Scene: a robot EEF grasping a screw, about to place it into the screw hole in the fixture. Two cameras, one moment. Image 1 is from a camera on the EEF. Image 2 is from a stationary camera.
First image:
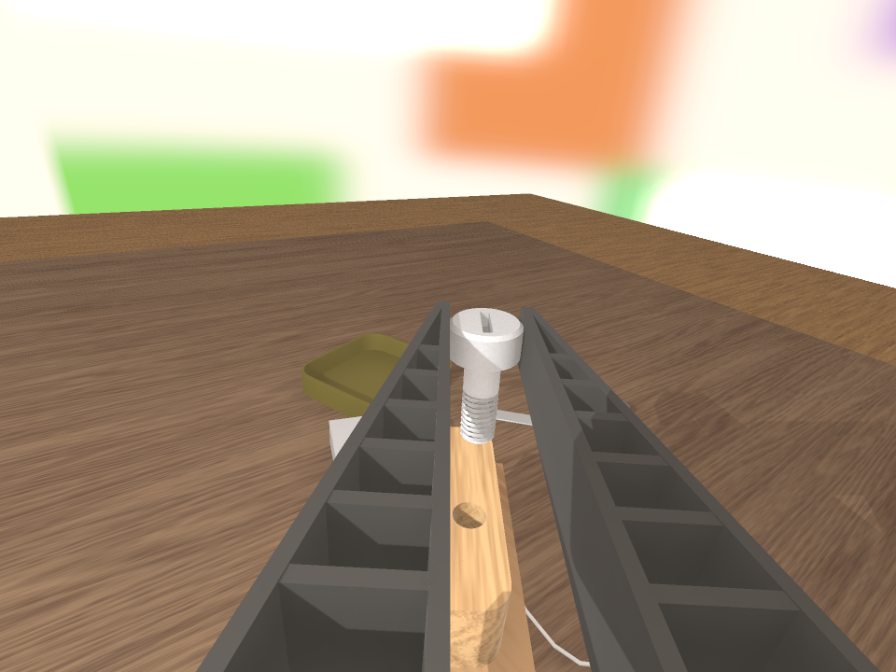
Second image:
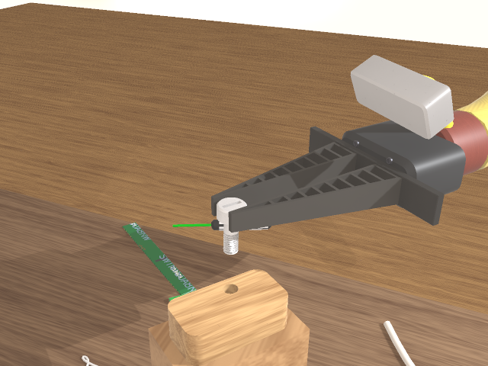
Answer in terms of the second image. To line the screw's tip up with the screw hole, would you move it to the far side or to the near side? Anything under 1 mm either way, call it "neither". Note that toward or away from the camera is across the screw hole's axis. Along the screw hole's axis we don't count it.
neither
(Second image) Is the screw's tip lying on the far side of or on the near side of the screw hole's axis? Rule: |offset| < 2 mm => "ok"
ok
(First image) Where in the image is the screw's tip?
(477, 433)
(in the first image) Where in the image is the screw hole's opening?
(469, 515)
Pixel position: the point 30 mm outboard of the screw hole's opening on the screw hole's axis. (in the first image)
(479, 438)
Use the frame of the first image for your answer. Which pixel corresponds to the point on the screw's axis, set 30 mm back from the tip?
(484, 340)
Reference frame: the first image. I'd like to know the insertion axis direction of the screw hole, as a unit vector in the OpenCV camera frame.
[-0.07, 0.90, 0.44]
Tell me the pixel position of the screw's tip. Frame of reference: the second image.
(230, 250)
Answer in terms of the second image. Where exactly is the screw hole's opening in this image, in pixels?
(230, 288)
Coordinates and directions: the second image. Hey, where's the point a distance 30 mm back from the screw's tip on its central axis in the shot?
(231, 211)
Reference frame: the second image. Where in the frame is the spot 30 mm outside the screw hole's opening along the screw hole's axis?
(230, 252)
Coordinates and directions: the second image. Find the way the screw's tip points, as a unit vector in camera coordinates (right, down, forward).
[-0.03, 0.87, 0.49]
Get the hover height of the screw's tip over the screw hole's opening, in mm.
31.6 mm
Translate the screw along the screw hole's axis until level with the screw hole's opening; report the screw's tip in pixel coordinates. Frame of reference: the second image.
(230, 289)
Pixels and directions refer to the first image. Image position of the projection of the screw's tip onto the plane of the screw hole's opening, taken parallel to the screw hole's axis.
(467, 514)
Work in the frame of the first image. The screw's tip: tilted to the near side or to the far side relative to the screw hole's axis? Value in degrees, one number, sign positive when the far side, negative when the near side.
1
